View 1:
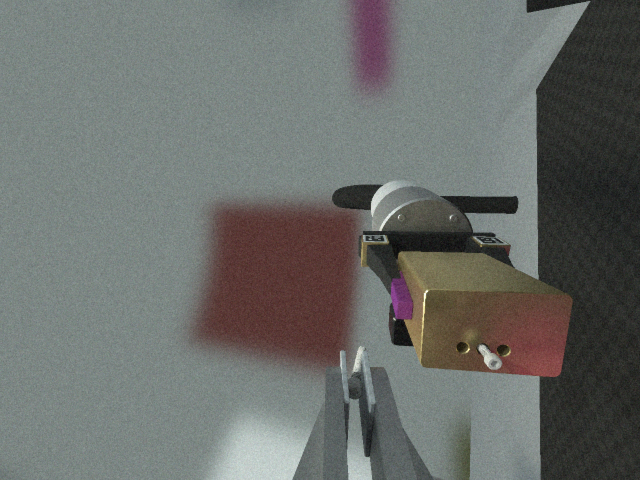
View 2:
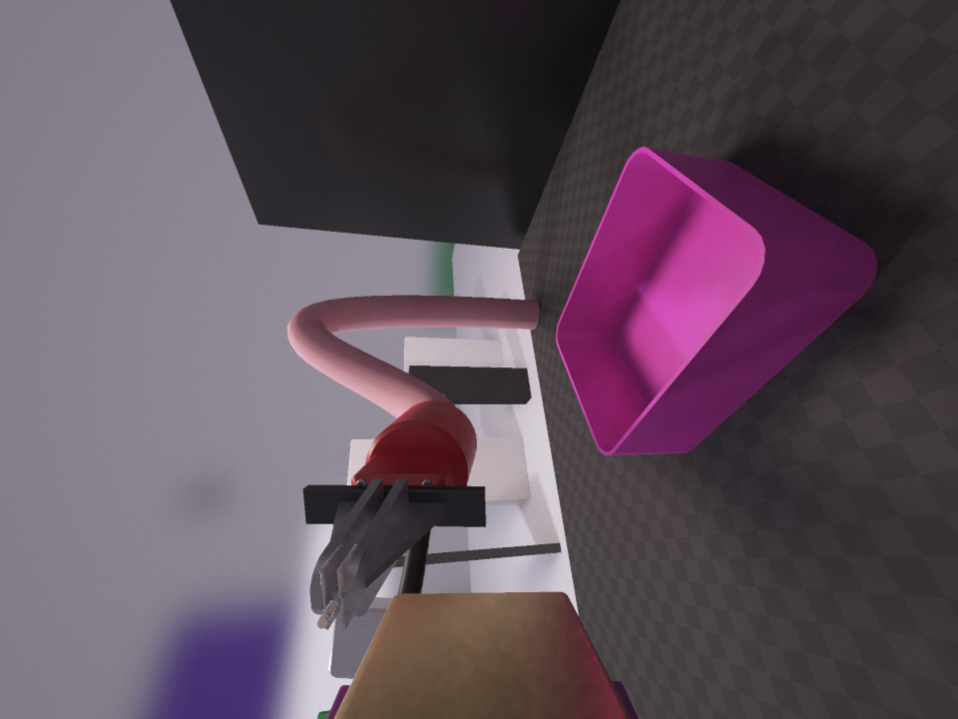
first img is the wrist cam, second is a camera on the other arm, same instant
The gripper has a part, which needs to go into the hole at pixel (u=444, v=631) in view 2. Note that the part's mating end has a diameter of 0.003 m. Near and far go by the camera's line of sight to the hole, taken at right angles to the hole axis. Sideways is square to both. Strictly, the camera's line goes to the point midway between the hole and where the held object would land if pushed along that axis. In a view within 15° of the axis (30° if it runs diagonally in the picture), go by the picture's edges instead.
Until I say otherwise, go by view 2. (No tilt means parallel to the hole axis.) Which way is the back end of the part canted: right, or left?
It's canted left.
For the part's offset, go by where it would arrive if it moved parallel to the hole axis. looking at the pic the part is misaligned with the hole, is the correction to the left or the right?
to the right
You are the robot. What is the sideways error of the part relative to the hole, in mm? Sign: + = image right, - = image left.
-31.3 mm
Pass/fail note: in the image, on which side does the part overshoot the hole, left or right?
Left
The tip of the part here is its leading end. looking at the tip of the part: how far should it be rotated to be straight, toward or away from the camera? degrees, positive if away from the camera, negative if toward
+7°
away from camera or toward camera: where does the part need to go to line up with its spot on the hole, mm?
toward camera, 18.1 mm
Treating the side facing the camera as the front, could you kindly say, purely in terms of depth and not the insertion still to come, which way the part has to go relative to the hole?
Toward the front
